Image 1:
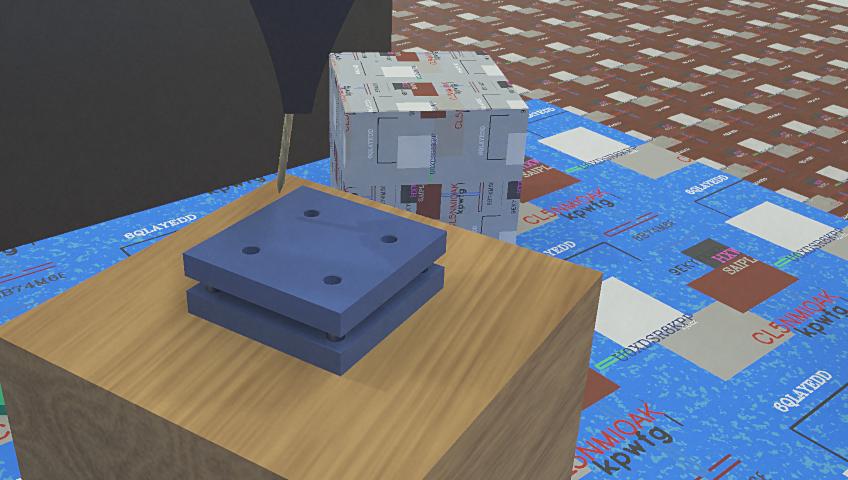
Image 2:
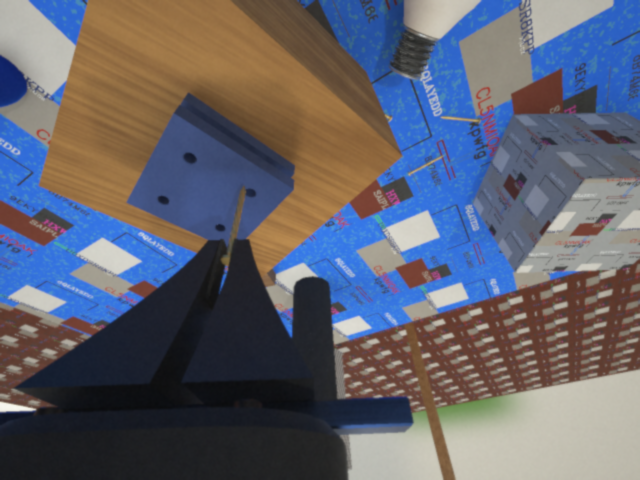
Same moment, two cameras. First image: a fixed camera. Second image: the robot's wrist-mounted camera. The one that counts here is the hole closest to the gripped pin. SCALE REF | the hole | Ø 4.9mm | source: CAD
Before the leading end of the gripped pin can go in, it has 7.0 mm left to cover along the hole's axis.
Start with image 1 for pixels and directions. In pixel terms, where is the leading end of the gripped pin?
(279, 193)
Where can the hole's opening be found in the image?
(311, 212)
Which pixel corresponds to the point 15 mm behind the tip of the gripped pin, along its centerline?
(285, 147)
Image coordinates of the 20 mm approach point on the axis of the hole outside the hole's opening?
(310, 151)
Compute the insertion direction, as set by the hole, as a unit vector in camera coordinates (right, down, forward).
[-0.04, 0.88, 0.48]
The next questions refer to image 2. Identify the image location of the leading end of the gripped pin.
(244, 185)
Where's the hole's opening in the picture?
(250, 193)
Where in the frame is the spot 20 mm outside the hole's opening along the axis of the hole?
(243, 224)
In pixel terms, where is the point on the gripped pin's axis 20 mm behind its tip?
(236, 223)
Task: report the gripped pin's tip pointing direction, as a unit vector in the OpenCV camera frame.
[0.00, -0.80, 0.60]
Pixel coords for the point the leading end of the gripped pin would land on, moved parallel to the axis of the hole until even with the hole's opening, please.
(246, 175)
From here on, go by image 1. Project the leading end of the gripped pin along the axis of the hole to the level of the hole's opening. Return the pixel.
(279, 214)
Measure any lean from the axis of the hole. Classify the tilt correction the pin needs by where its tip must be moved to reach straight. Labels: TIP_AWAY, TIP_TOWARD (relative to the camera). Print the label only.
TIP_TOWARD
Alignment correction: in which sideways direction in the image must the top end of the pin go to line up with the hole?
Left
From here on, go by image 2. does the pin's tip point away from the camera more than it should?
no
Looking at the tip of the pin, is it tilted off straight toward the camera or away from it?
Toward
